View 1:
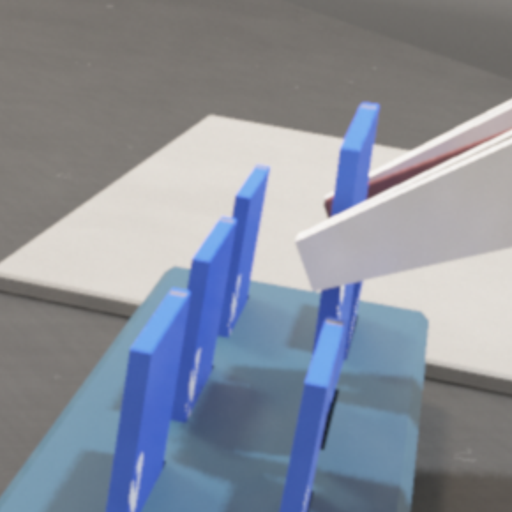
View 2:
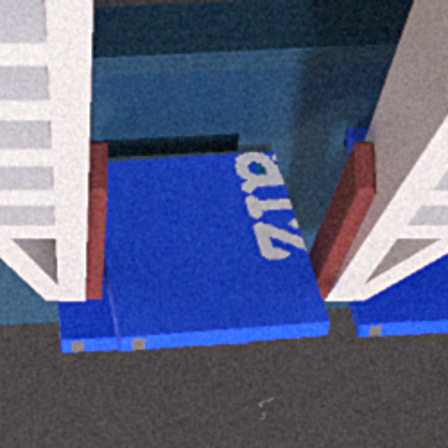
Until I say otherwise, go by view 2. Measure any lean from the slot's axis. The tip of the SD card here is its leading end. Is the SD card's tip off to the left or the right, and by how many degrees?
The left, 3°
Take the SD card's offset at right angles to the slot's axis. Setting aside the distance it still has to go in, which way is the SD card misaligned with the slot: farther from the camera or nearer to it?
Farther
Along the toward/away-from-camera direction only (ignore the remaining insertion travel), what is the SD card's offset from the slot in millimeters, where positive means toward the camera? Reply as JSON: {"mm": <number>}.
{"mm": -1}
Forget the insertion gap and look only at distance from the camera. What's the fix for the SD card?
Move it toward the camera.
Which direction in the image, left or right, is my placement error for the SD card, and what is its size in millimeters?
Right, 4 mm
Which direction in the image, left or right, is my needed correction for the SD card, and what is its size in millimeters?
Left, 4 mm
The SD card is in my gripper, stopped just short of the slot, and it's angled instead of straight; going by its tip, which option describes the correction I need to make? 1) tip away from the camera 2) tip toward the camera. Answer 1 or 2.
1
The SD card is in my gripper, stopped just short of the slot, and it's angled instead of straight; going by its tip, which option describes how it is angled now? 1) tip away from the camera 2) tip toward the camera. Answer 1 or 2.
2
